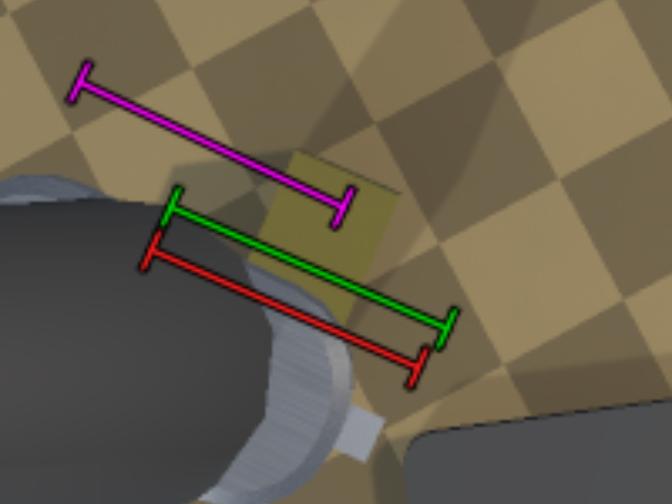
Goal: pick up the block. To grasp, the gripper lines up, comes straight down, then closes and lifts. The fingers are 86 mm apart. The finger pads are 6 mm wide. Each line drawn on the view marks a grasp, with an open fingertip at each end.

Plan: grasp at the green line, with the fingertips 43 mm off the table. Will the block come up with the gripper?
No.
